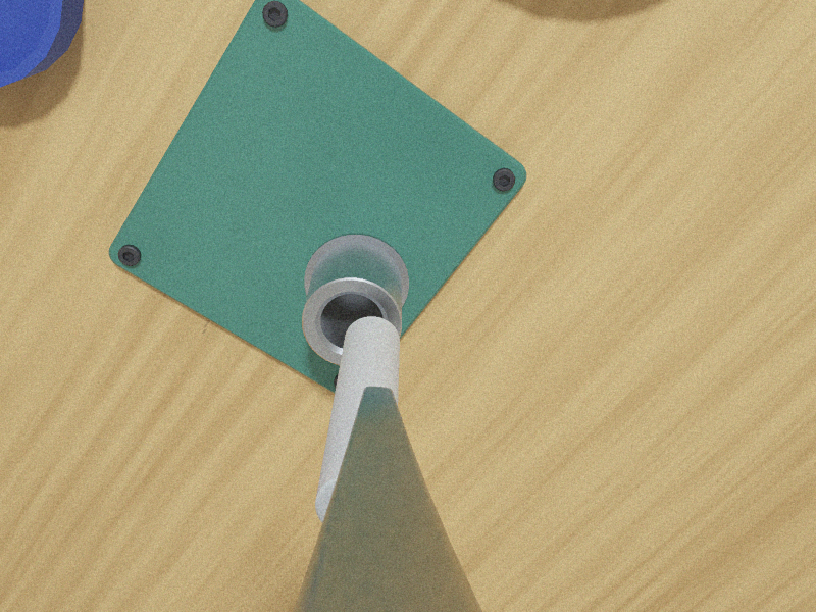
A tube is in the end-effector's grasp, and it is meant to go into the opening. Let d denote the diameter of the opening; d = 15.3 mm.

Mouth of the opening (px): [351, 324]
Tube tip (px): [372, 341]
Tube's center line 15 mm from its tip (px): [368, 373]
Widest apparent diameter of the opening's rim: 64 px
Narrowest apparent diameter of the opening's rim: 56 px
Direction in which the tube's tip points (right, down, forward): [0.00, -0.41, 0.91]
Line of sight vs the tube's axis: 27°
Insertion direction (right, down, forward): [-0.01, -0.43, 0.90]
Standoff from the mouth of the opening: 7.3 mm
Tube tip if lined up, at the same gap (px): [350, 338]
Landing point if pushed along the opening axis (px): [373, 327]
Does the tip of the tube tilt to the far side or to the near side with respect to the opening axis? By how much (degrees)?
Far side, 1°
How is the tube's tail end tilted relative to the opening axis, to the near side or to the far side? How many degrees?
Near side, 1°
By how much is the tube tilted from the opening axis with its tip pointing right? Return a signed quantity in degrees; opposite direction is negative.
+1
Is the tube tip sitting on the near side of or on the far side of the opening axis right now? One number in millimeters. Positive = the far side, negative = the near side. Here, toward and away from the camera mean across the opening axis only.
+0.2
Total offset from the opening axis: 5.1 mm
